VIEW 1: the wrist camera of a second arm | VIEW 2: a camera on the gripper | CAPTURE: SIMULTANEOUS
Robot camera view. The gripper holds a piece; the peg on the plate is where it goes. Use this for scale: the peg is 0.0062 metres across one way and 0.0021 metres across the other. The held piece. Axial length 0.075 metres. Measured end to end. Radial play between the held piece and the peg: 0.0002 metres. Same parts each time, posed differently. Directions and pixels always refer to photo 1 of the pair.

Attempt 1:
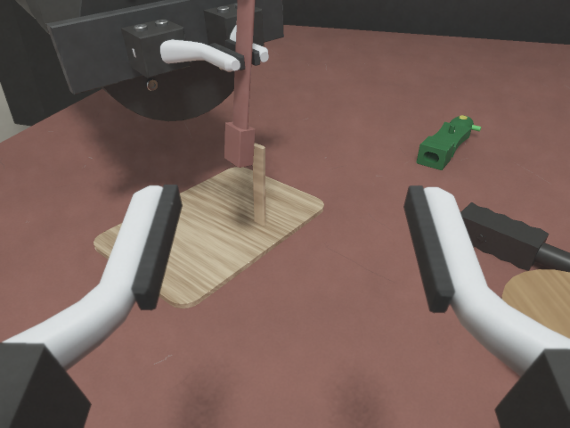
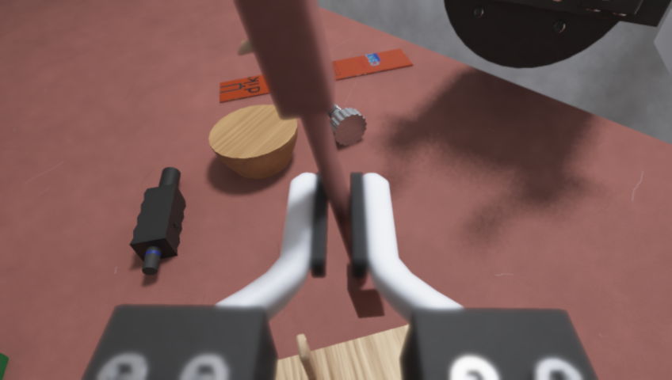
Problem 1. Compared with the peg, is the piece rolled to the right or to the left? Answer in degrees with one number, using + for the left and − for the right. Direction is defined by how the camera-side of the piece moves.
13.9
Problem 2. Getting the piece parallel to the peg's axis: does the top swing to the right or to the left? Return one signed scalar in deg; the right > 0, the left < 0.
-5.0
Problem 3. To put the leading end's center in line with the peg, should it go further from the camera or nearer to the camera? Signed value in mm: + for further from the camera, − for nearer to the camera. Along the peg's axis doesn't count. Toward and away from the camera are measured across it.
18.1
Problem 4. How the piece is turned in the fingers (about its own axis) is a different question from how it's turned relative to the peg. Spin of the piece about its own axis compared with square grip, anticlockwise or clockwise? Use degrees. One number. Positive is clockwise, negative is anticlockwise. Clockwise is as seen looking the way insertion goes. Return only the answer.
-0.3
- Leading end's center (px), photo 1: (238, 161)
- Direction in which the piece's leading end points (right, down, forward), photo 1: [-0.09, 0.87, 0.48]

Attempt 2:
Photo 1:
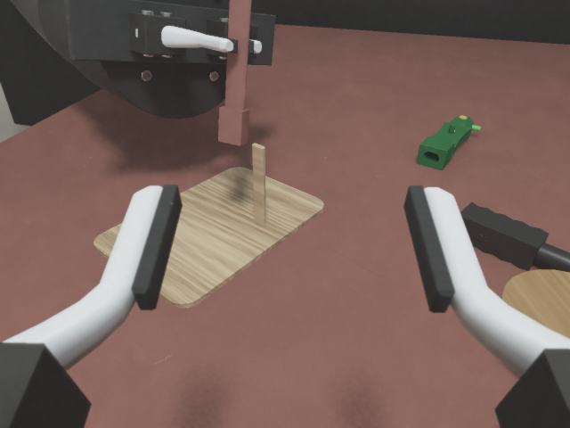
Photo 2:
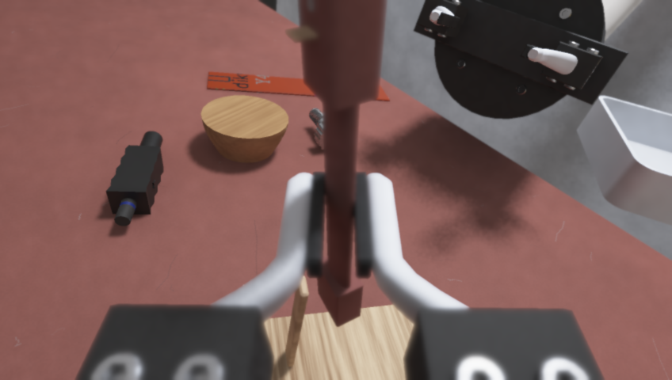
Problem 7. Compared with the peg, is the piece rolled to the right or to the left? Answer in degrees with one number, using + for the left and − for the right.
-14.6
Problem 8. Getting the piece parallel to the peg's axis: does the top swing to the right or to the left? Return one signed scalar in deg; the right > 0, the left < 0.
-5.8
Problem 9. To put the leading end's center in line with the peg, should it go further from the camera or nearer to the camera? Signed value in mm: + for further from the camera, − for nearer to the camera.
0.1
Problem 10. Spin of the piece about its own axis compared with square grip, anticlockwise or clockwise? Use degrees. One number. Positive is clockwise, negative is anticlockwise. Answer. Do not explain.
-28.0
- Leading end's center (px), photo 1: (232, 142)
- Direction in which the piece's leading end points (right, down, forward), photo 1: [-0.10, 0.91, 0.41]

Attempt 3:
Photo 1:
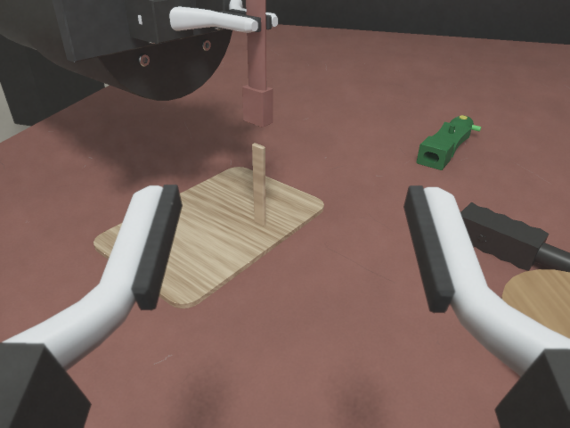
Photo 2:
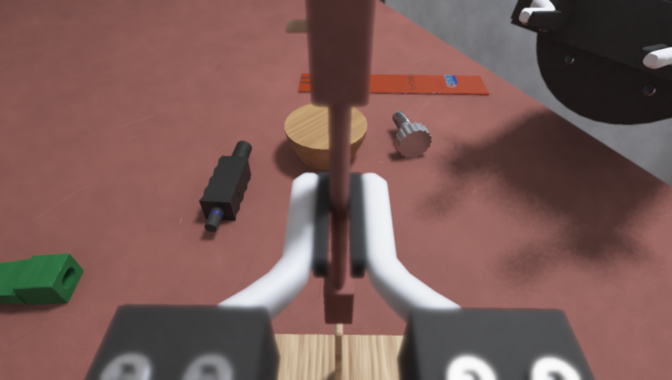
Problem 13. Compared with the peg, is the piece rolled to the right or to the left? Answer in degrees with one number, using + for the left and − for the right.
0.0
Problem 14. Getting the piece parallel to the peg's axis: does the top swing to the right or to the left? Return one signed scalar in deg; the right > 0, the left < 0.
0.0
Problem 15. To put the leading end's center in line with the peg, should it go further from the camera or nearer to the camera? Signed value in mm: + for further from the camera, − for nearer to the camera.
0.0
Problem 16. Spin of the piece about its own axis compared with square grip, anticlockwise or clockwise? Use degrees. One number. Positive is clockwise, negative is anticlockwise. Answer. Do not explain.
0.0
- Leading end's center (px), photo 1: (258, 121)
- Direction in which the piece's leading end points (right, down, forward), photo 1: [-0.02, 0.83, 0.56]

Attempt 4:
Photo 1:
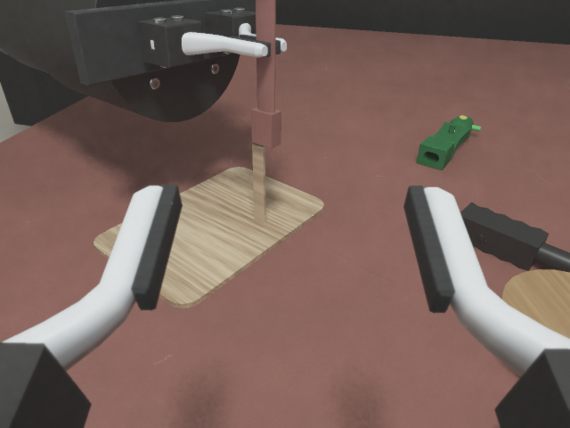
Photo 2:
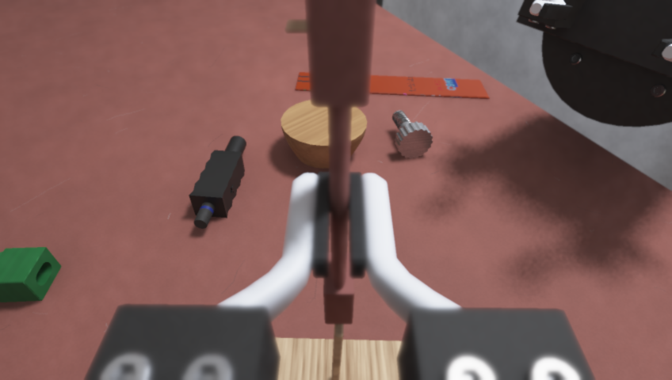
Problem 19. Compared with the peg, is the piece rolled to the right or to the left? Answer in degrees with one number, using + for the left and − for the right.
0.0
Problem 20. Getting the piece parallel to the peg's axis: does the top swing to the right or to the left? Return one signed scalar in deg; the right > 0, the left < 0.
-0.2
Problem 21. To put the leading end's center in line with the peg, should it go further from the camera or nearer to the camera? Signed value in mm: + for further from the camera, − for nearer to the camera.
2.6
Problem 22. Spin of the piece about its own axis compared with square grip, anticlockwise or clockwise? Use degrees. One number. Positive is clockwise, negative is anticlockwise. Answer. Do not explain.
0.0
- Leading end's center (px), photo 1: (266, 143)
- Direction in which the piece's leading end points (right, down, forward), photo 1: [-0.02, 0.85, 0.52]

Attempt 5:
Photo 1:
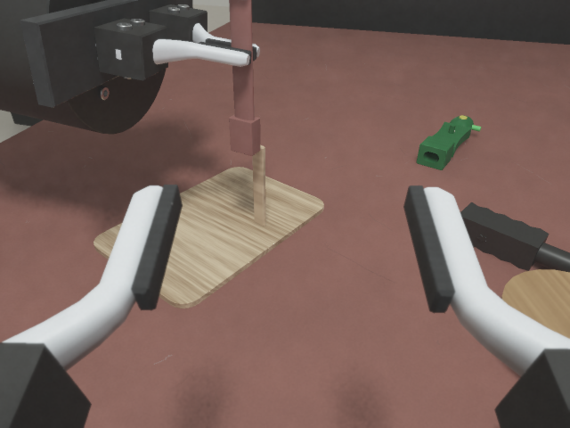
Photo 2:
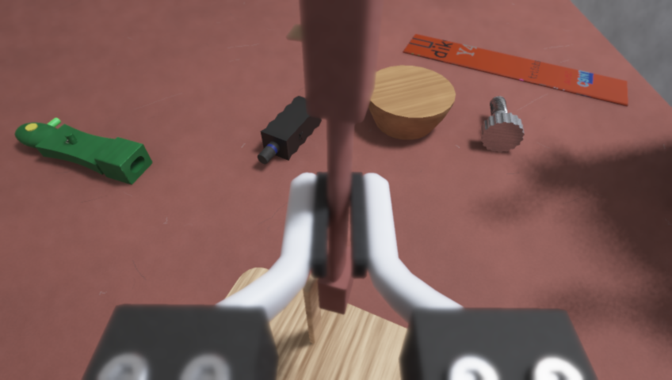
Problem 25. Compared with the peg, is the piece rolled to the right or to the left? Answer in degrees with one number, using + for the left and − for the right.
-9.2
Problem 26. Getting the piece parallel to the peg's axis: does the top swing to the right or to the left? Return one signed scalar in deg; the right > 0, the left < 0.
0.0
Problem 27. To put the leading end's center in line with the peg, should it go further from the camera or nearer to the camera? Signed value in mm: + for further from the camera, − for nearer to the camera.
5.3
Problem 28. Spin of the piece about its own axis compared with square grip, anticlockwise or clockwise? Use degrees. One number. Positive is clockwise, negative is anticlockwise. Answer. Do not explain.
14.2
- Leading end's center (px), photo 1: (245, 150)
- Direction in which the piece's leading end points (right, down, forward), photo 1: [-0.02, 0.83, 0.56]
